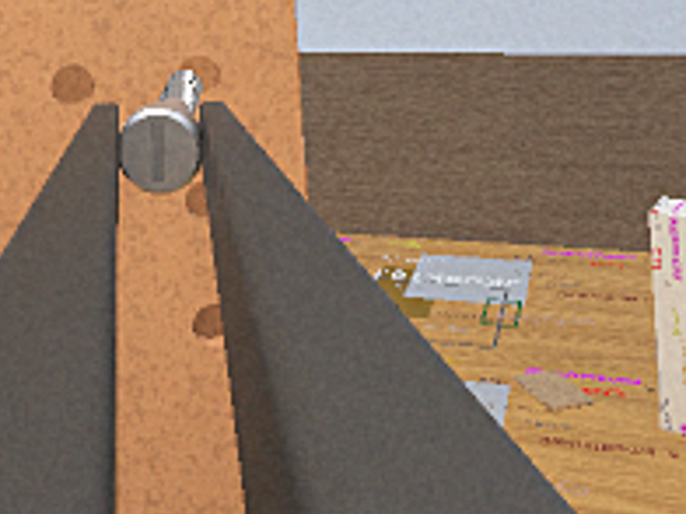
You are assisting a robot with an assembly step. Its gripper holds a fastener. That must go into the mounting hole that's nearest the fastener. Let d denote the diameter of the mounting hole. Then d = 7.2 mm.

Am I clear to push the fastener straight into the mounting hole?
Not yet. Tilt the fastener's back end 12° to the right, pivoting on its tip. Shift the fastener 3.3 mm to the right. Then guide it straight in.
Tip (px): (184, 86)
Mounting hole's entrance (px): (198, 76)
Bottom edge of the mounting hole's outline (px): (198, 97)
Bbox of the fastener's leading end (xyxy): [167, 69, 202, 103]
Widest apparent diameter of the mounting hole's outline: 43 px
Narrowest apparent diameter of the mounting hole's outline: 42 px
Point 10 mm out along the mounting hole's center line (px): (206, 88)
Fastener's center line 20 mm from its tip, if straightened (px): (201, 113)
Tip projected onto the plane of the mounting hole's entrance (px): (179, 77)
